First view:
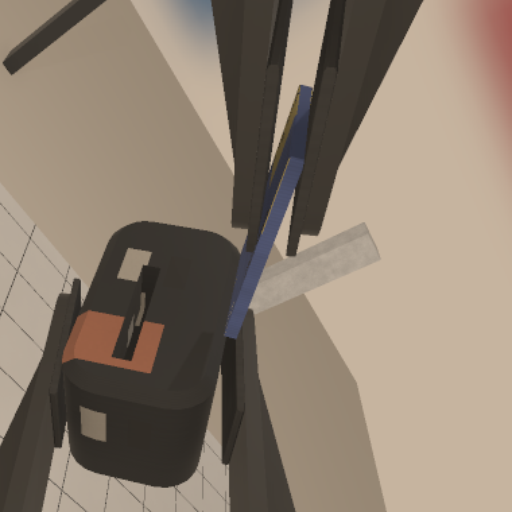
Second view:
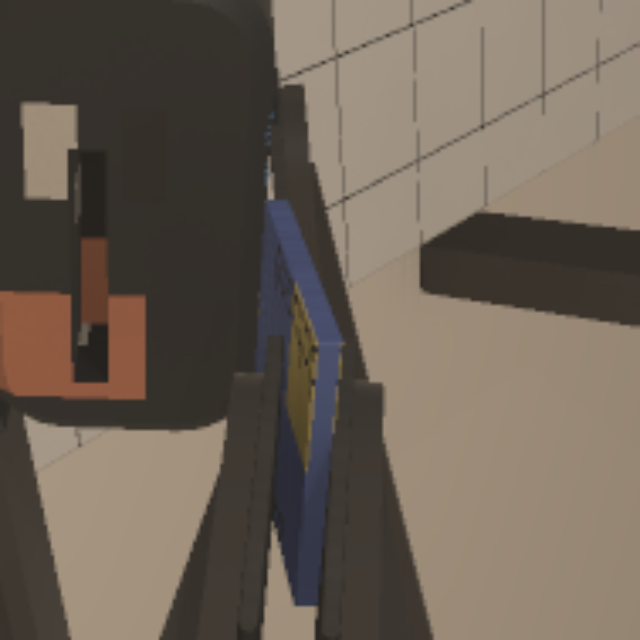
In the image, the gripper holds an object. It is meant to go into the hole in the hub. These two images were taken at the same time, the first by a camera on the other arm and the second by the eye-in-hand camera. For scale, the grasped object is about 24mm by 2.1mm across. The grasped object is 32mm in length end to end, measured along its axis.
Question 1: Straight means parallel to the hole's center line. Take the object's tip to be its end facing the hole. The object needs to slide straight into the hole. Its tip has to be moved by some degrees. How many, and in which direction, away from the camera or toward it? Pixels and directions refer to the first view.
5 degrees, away from the camera.

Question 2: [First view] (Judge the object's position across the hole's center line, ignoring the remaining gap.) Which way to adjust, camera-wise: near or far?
Far.

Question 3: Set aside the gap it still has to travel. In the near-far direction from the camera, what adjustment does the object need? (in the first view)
Move it farther from the camera.

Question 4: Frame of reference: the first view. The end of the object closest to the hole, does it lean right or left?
It leans left.

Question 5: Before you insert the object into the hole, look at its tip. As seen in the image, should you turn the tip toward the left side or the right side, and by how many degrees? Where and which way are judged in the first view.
The right side, 6 degrees

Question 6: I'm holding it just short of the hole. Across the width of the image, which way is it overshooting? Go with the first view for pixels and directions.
To the right.
